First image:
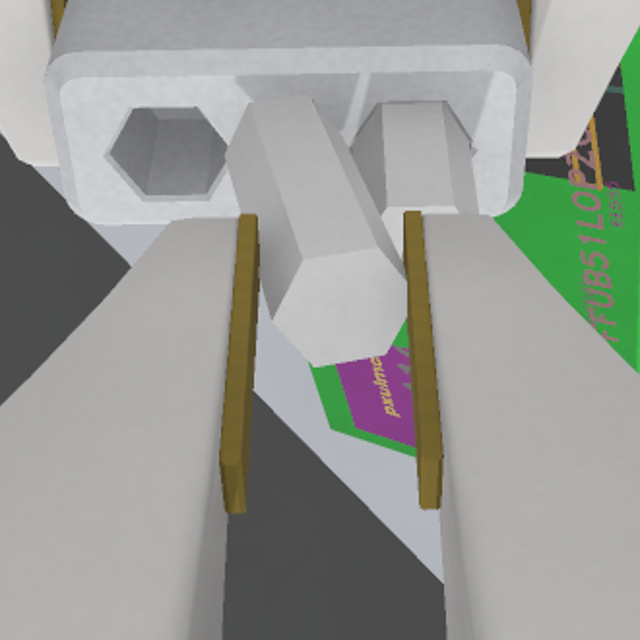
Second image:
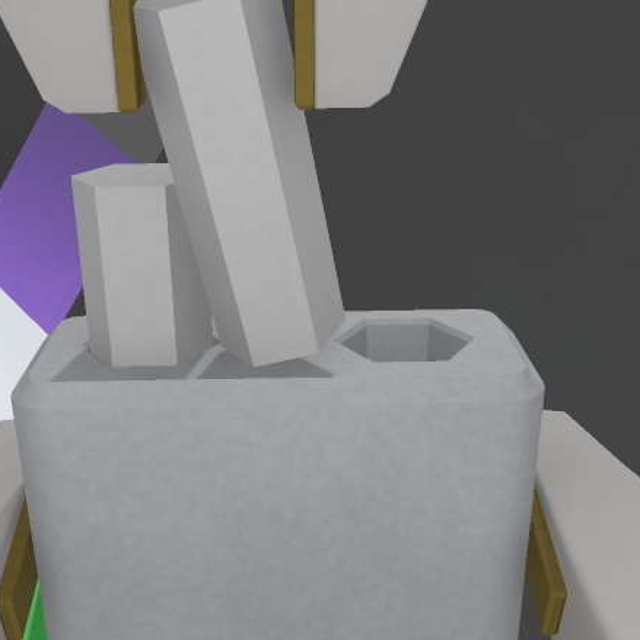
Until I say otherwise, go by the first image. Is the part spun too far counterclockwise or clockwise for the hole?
Counterclockwise

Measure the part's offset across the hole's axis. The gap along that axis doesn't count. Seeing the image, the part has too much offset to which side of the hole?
The right

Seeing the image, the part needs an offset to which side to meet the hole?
The left

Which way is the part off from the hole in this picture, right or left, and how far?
Right, 9.1 mm

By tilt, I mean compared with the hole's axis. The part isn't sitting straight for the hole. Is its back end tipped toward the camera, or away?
Toward

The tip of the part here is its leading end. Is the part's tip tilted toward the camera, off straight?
No.

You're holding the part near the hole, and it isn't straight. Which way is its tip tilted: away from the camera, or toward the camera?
away

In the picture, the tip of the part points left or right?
left

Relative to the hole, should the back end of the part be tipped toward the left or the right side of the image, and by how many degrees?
Toward the left side, 10 degrees

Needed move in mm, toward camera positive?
-3.0 mm
